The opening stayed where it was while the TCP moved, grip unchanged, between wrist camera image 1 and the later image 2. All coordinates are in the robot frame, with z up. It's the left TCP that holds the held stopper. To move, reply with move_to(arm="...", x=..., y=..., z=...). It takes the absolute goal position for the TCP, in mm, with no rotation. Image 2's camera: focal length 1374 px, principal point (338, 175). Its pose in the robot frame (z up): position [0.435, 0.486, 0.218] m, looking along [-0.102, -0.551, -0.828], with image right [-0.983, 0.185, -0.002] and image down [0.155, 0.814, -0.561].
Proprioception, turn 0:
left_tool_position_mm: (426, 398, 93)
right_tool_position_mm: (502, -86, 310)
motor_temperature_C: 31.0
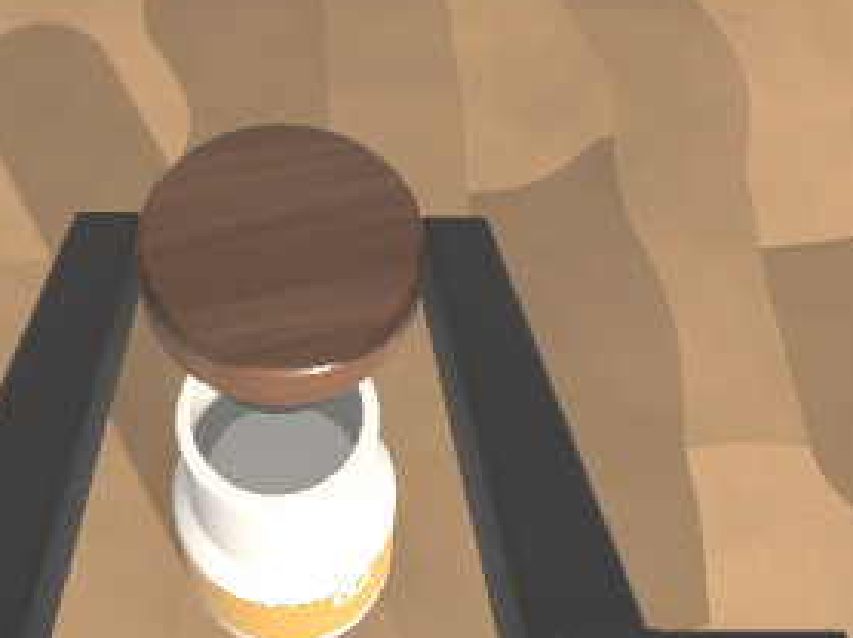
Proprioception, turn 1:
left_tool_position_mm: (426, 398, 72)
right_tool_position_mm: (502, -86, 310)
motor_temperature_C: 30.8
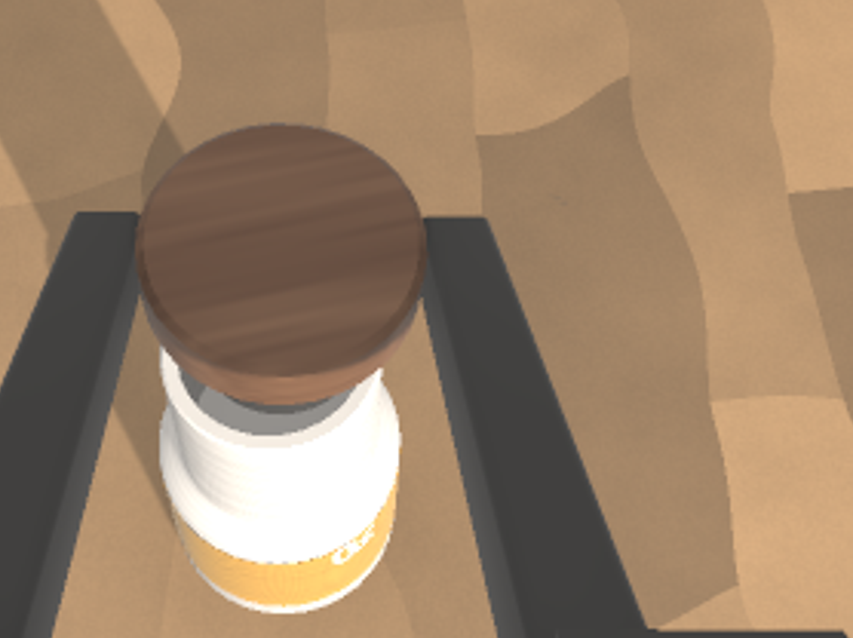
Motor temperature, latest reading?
30.8 C
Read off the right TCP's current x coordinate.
502
